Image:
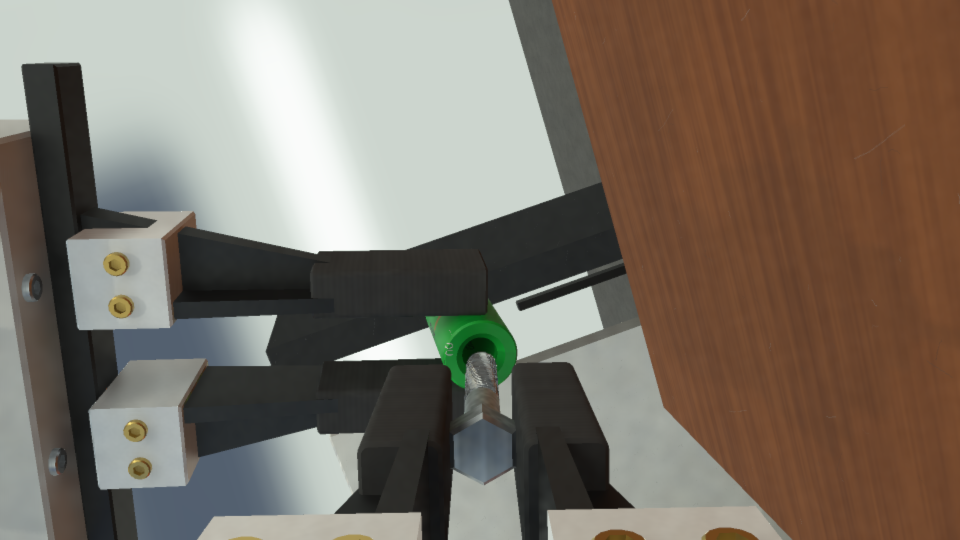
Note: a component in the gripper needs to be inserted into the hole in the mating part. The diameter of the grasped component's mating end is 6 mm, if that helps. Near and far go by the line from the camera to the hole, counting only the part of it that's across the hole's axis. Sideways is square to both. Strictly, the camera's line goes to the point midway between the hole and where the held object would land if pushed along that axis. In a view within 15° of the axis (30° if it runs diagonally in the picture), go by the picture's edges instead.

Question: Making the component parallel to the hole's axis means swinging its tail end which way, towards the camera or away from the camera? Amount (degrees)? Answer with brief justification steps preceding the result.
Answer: Tip at (481, 366)
30 mm back along its center line: (482, 416)
If it were straight, that would be at (516, 437)
The difference has a component of 32.3 px towards the camera
At about 5.56 px/mm, that's 32.3 / 5.56 = 5.8 mm
Its tail end leans asin(5.8 / 30) = 11° that way, so its tip points away from the camera
Answer: 11° away

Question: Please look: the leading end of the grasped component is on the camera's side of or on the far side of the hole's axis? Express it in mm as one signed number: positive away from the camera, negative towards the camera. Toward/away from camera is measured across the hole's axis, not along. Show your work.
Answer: Tip at (481, 366), hole at (481, 356)
Gap along the axis ≈ 0.8 mm
Pushed straight in, it lands at (480, 364)
Its miss has a component of 6.9 px away from the camera
Scale that way ≈ 4.65 px/mm
Offset = 6.9 / 4.65 = 1.5 mm
Answer: 1.5

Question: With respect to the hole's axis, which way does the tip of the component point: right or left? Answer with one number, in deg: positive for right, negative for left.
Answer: 6

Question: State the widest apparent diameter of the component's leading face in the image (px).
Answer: 30

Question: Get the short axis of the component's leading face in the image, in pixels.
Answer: 28

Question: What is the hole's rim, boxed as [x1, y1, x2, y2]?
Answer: [463, 339, 498, 373]

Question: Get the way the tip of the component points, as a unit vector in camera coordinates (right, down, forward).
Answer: [0.00, -0.15, 0.99]

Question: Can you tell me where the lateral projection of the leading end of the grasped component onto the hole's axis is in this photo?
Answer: (481, 358)

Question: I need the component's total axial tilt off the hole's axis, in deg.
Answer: 13
